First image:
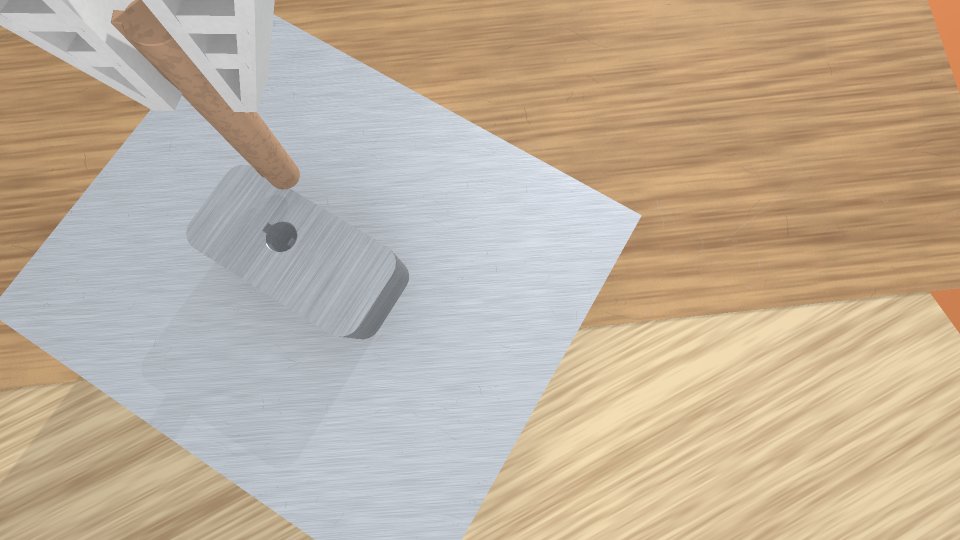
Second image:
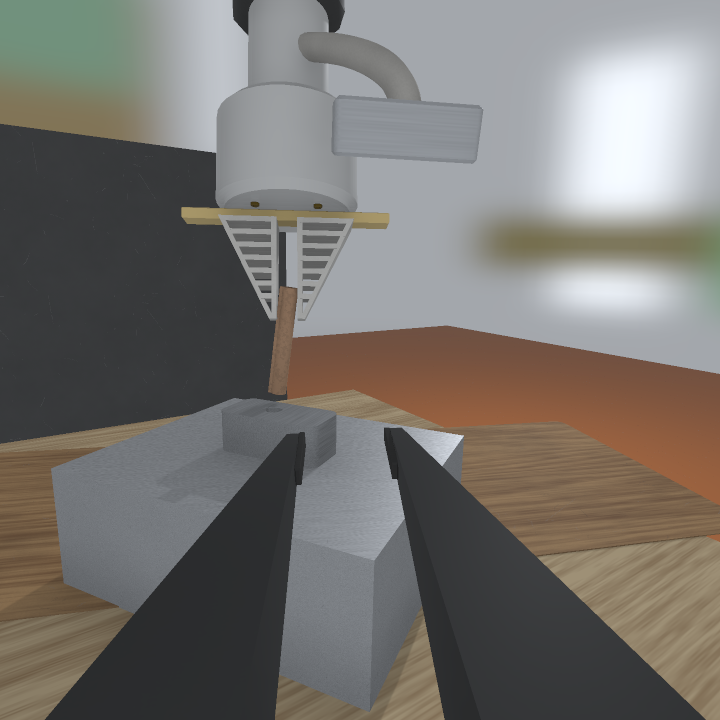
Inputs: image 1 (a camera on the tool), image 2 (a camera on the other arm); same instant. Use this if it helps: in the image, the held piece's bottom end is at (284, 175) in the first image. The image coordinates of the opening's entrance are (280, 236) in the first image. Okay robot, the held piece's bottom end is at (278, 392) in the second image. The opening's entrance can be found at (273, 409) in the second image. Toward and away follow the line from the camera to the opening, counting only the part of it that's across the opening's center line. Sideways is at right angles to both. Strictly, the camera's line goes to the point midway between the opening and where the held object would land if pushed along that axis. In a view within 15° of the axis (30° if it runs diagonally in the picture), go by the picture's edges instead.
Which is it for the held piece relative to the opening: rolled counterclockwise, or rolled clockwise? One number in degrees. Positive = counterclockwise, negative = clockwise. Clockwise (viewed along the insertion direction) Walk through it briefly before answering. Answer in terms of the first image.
Across its tip, its midline runs from (266, 174) to (302, 176)
Matched to the opening, that would run from (269, 166) to (299, 184)
So it's rolled about 29° counterclockwise
Final answer: 29
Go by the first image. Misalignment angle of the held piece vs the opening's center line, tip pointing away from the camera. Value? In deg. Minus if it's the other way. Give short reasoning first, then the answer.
If it were straight, the held piece would be seen about 33° from end-on
It's seen about 28° from end-on
Its tail end leans 33 - 28 = 5° toward the camera, so its tip points away from the camera
Final answer: 5
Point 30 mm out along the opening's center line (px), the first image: (220, 201)
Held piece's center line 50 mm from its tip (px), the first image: (193, 68)
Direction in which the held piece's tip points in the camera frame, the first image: [-0.11, 0.17, 0.98]
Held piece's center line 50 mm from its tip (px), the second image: (288, 308)
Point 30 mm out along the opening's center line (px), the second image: (273, 356)
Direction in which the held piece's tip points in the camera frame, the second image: [-0.14, 0.97, 0.20]
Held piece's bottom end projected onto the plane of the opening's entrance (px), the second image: (278, 400)
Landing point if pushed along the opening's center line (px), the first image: (291, 181)
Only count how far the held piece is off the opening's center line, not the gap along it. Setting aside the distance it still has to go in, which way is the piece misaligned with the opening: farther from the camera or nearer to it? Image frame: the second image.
Farther
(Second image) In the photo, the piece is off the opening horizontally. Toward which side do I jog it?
The left side
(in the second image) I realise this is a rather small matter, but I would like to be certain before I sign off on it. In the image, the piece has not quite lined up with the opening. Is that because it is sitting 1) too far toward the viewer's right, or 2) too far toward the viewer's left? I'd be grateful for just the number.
1
